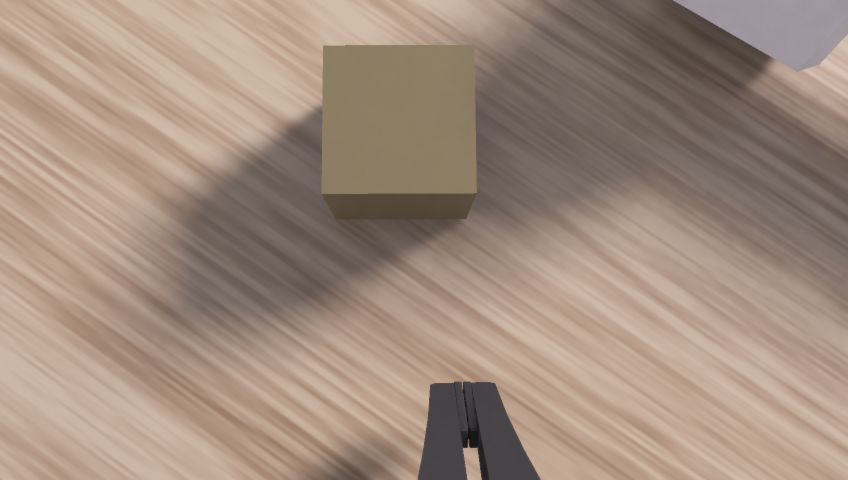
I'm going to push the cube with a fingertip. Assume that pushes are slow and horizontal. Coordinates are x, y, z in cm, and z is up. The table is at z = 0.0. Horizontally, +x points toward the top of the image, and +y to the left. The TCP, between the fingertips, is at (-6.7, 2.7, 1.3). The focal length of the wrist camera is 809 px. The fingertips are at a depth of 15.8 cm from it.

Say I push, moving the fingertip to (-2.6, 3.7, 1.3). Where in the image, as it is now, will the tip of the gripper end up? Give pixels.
(408, 182)

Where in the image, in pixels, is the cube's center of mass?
(399, 138)

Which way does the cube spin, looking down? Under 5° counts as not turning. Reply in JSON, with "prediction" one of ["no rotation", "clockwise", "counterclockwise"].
{"prediction": "no rotation"}
